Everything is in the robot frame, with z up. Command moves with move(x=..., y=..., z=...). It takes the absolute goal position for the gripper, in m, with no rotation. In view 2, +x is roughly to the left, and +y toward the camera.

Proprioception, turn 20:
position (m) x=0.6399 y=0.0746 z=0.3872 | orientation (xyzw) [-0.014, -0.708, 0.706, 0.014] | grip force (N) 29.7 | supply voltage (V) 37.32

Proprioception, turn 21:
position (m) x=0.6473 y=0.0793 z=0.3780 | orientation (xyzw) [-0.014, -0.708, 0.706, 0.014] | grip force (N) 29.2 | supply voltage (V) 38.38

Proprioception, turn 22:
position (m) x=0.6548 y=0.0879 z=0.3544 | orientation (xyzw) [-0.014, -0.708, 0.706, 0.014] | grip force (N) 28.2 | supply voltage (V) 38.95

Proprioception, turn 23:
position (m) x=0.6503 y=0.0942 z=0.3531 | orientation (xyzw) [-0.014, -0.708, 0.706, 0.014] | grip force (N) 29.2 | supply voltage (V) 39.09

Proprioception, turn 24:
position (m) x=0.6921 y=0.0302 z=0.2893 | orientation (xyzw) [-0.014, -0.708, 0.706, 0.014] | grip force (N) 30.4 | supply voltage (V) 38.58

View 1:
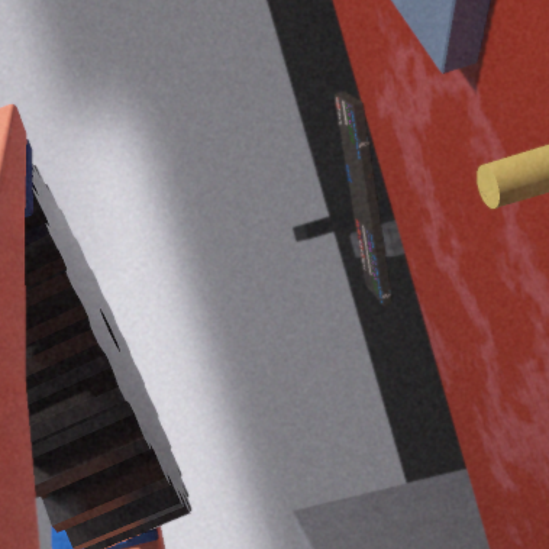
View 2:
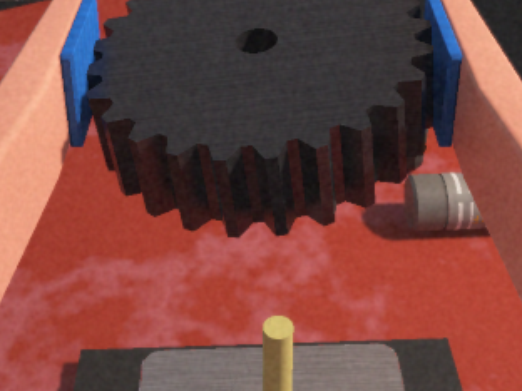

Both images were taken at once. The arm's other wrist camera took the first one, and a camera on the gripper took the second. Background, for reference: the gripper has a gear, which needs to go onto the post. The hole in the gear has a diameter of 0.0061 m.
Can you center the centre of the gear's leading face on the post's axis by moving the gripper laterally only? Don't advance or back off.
move(x=0.6897, y=0.0272, z=0.2893)
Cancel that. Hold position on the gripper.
move(x=0.6921, y=0.0302, z=0.2893)
